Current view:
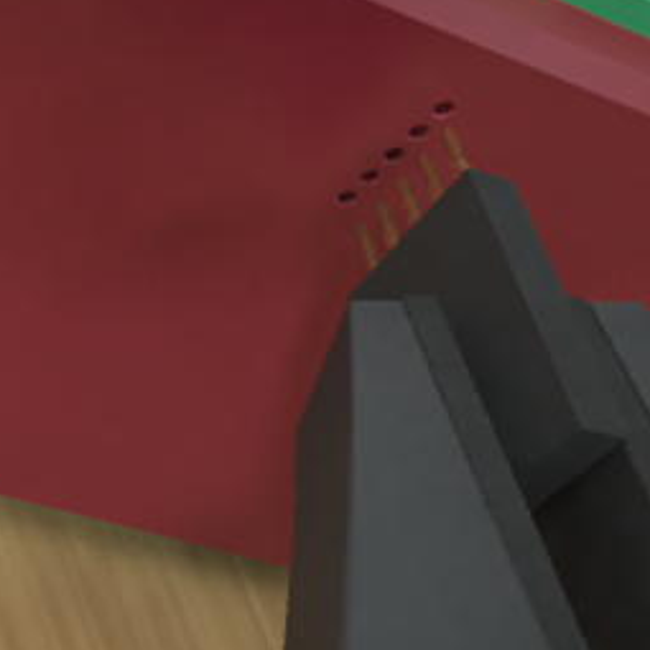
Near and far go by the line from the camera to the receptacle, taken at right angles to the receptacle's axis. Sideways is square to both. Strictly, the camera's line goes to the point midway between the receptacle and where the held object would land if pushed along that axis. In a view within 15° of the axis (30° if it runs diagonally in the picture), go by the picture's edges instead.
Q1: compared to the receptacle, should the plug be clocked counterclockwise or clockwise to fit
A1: clockwise

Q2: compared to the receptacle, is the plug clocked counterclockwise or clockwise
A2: counterclockwise

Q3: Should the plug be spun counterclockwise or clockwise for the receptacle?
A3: Clockwise

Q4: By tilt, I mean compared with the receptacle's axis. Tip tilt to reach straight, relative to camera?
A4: 3° toward the camera.

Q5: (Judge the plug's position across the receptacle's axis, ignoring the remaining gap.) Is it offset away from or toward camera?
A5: Away

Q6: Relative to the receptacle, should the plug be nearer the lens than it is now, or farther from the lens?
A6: Nearer

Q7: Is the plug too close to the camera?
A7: No.

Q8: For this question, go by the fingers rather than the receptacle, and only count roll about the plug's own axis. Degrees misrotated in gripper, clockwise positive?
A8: +18°
